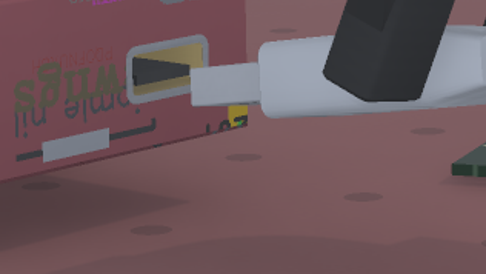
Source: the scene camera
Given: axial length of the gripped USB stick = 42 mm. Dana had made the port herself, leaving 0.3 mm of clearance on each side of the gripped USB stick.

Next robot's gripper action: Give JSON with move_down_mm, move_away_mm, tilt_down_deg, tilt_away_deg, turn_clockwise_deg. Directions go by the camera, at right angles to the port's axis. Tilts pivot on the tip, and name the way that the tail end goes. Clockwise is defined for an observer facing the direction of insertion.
{"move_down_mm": -1.3, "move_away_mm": 8.6, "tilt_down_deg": 10, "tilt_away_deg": 0, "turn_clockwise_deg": -8}
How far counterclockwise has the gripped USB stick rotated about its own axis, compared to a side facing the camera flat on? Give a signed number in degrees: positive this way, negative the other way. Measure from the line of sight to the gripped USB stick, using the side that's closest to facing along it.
-3
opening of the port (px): [168, 68]
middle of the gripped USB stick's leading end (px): [223, 87]
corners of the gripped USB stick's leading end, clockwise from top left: [188, 68], [255, 68], [257, 105], [190, 106]
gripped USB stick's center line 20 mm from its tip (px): [353, 75]
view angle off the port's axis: 46°
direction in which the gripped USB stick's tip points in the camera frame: [-0.80, 0.09, 0.60]
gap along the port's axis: 17.6 mm
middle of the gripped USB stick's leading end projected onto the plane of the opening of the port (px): [118, 72]
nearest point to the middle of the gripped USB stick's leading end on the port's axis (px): [272, 83]
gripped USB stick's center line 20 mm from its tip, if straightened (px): [351, 105]
